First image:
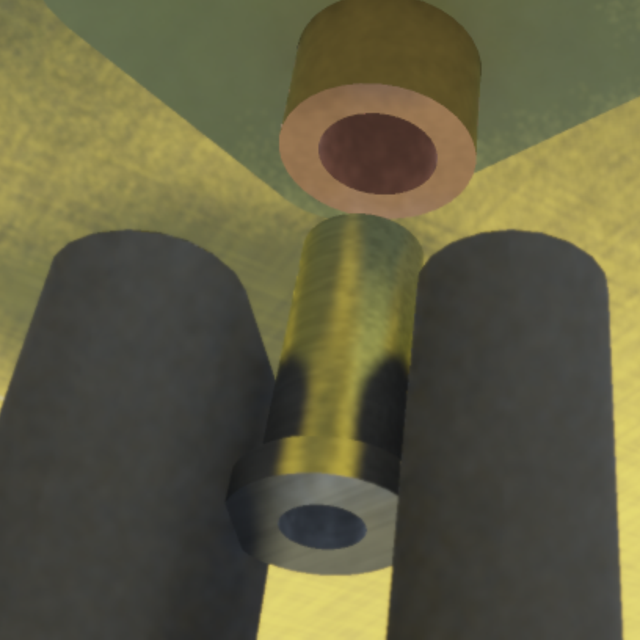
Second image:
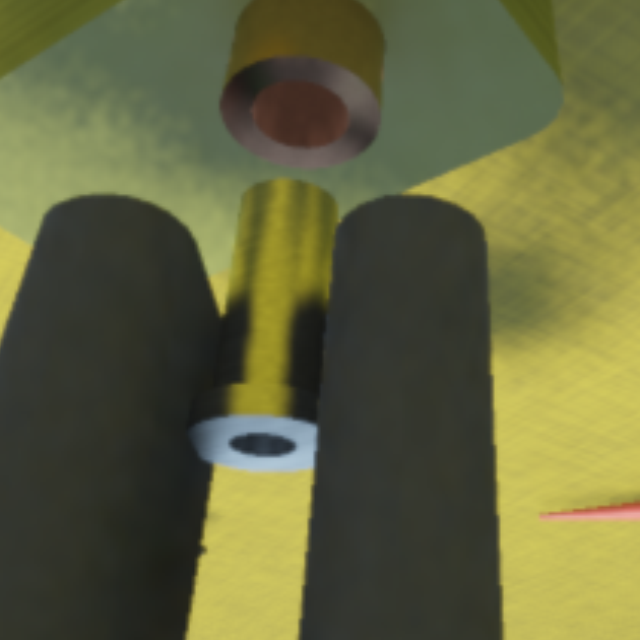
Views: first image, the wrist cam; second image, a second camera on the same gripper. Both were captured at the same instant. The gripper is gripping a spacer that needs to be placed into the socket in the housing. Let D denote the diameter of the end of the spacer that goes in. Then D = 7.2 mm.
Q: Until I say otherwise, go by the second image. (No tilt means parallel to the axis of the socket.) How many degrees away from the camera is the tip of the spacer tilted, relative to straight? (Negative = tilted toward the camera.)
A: -4°

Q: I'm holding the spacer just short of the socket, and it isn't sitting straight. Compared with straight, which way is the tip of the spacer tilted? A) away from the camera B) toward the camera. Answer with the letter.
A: B

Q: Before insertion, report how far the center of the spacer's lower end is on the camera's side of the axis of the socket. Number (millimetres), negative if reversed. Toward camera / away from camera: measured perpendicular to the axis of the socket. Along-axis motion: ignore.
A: -0.6
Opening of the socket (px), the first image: x=378, y=155
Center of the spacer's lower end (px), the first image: x=363, y=256
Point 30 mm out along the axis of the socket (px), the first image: x=319, y=611
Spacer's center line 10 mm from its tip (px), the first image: x=342, y=393
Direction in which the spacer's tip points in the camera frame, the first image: [0.00, -0.71, 0.70]
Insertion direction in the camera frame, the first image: [0.00, -0.76, 0.65]
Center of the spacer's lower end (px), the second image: x=289, y=207
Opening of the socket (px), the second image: x=300, y=115
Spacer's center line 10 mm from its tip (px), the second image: x=275, y=330
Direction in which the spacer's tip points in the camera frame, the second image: [0.00, -0.81, 0.59]
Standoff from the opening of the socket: 8.8 mm
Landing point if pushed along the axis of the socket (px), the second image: x=301, y=121
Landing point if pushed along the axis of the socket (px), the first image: x=377, y=148

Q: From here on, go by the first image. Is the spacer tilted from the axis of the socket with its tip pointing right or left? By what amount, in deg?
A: 1° right

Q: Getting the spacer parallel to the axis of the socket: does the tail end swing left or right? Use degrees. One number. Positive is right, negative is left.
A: 1
